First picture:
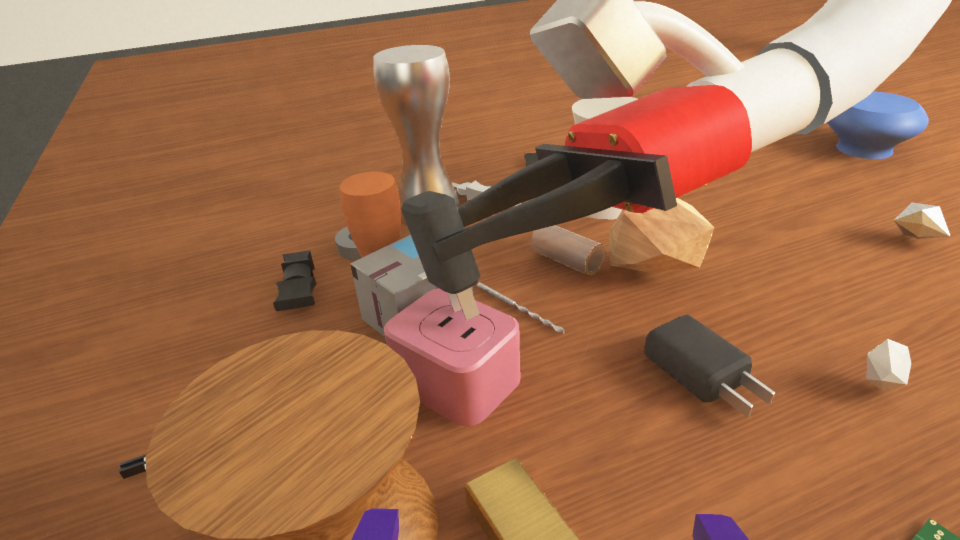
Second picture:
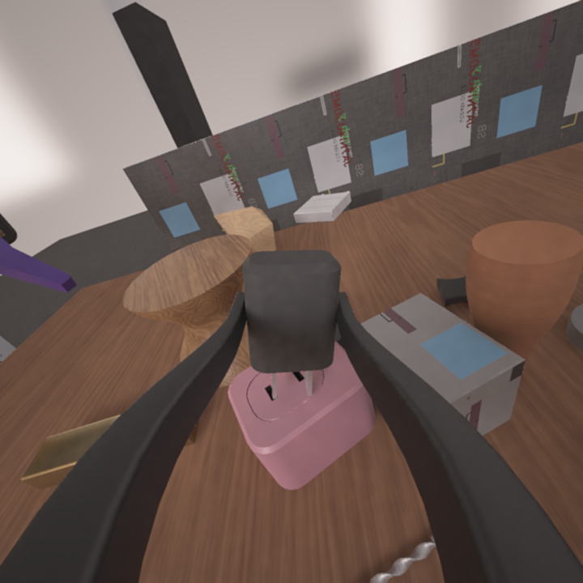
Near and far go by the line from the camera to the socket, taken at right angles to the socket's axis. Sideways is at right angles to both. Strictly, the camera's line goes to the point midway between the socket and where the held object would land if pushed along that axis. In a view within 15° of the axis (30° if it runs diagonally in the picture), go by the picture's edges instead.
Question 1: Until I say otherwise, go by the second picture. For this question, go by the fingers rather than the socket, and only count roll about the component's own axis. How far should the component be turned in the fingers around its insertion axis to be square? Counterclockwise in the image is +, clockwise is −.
-5.4°

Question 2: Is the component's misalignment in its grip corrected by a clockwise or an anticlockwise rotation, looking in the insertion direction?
Clockwise

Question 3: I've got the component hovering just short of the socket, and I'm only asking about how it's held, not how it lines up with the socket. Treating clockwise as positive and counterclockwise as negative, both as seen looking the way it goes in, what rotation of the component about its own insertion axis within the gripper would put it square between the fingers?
5.4°

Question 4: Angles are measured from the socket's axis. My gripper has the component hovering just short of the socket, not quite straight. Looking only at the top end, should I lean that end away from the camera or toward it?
Toward the camera.

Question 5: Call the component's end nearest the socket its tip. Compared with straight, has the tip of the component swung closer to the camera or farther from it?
closer

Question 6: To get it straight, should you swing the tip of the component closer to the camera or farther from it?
farther

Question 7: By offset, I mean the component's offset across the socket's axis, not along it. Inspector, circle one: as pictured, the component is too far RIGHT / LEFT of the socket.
Right

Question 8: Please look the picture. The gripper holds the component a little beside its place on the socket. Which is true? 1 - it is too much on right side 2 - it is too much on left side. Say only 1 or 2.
1

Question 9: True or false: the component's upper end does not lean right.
false

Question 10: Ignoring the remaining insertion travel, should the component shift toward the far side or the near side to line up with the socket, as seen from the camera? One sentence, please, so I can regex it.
It should shift toward the far side.

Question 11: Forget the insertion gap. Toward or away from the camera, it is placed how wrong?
Too much toward the camera

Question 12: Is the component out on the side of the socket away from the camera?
No

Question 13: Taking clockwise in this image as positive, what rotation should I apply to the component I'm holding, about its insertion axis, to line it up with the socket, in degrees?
-22.2°
